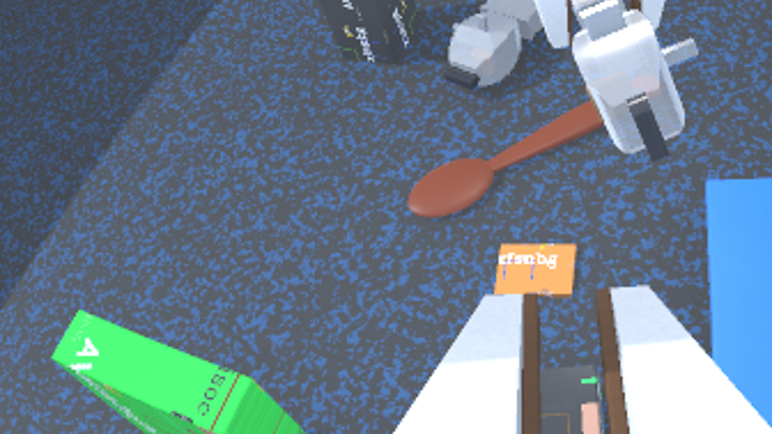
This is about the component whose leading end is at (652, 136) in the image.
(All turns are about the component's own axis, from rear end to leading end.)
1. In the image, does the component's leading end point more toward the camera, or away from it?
toward
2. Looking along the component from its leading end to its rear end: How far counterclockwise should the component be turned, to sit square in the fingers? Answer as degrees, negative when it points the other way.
-18
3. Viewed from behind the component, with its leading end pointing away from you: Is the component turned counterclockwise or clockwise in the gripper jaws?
clockwise
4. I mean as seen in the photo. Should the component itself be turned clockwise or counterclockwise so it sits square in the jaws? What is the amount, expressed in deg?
clockwise, 18°
